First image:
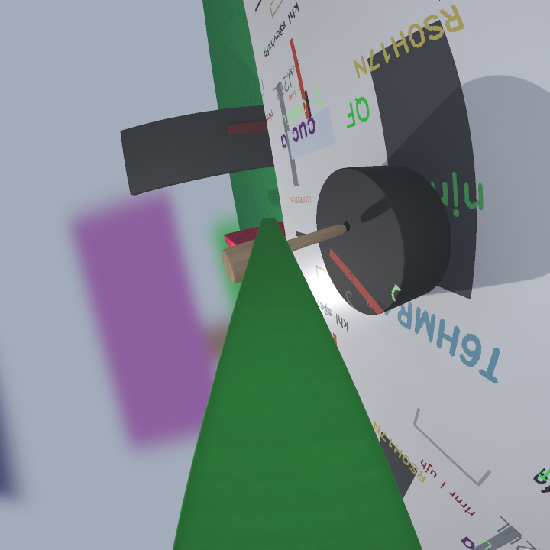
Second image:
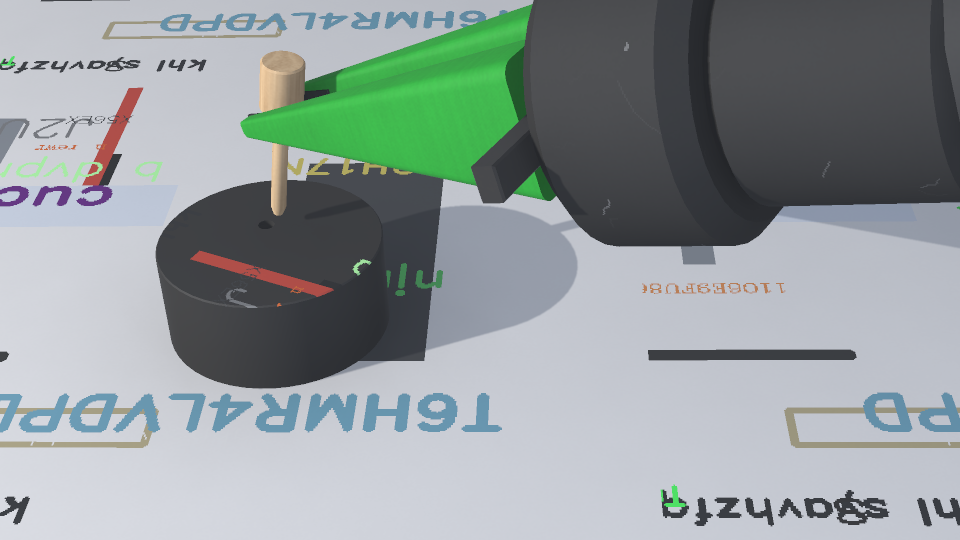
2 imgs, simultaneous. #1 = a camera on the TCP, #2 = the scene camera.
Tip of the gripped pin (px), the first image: (344,228)
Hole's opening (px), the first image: (346,226)
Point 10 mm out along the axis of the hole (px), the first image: (326,230)
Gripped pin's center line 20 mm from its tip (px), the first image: (302,241)
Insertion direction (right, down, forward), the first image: [0.93, -0.25, 0.25]
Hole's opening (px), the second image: (266,224)
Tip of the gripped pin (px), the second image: (278,212)
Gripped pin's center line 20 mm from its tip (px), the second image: (280,152)
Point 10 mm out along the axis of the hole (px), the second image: (262,194)
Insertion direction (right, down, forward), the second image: [0.03, 0.82, 0.58]
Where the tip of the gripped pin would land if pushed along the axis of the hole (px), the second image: (279,224)
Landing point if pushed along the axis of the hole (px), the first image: (351,226)
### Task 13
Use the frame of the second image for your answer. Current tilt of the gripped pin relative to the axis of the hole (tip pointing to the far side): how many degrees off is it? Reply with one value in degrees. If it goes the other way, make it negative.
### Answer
+5
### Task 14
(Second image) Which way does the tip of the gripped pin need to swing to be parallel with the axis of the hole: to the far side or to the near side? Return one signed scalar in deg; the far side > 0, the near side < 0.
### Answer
-5
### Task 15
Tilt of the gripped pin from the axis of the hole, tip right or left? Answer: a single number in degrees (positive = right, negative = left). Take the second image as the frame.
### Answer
-7
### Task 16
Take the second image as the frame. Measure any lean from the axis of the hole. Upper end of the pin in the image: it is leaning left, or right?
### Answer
right
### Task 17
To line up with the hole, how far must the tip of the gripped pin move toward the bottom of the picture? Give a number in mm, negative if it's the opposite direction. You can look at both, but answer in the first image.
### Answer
-1
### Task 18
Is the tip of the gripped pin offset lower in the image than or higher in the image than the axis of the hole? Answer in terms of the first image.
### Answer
Lower
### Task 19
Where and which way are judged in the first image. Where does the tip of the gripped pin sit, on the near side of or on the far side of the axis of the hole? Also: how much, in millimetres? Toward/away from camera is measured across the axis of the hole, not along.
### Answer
4 mm to the near side
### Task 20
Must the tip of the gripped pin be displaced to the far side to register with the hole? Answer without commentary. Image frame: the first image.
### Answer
Yes
